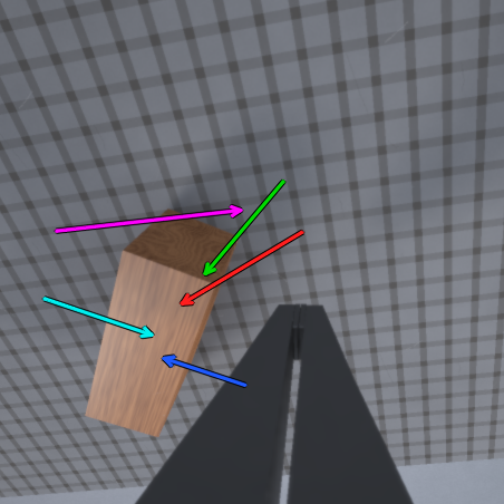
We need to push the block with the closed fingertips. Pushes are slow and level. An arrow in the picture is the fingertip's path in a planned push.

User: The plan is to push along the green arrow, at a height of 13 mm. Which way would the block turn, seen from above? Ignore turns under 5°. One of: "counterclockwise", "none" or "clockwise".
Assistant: none
